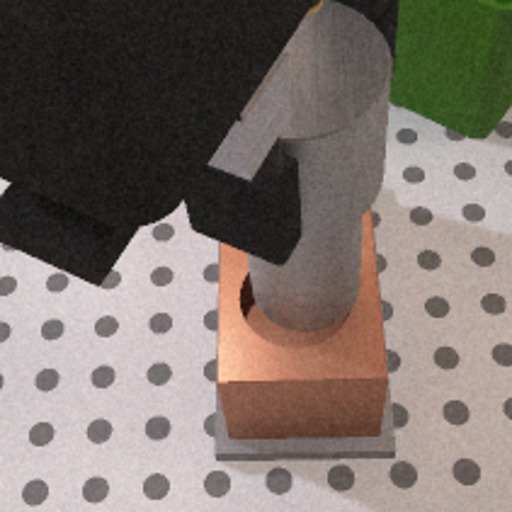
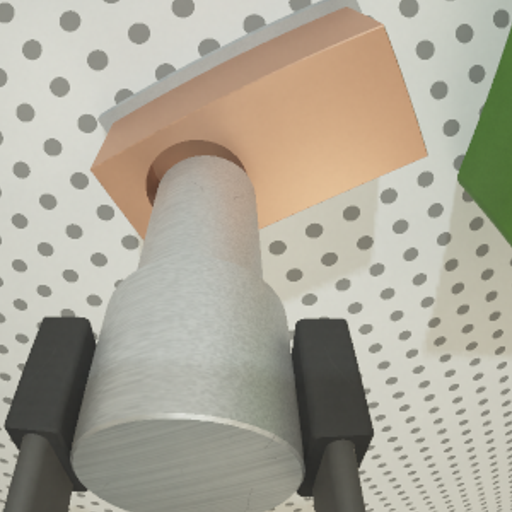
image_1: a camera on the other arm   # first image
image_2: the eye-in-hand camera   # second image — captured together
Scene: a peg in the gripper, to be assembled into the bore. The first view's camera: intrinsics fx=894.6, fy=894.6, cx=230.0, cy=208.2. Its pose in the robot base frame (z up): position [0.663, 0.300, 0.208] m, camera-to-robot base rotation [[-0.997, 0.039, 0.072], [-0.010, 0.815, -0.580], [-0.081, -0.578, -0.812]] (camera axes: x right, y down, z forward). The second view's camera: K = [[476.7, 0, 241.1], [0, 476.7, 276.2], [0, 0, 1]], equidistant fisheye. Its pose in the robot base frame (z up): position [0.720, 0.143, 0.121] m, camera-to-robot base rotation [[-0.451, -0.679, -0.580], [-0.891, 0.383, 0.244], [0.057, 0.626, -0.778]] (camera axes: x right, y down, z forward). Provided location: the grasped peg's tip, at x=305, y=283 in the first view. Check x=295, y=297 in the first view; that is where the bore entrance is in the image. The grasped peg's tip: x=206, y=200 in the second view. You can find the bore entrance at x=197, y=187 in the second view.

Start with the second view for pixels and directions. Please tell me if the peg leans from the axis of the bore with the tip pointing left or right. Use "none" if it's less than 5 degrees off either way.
none
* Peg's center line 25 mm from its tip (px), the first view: x=302, y=233
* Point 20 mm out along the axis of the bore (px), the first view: x=293, y=257
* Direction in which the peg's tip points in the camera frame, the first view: [0.10, 0.55, 0.83]
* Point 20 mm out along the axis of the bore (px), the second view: x=195, y=223
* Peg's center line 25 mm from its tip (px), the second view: x=201, y=251
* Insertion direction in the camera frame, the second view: [-0.06, -0.63, 0.78]
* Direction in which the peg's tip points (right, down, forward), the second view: [-0.02, -0.63, 0.78]
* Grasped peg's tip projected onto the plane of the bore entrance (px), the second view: x=206, y=192
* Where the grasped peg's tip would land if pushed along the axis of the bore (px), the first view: x=306, y=292
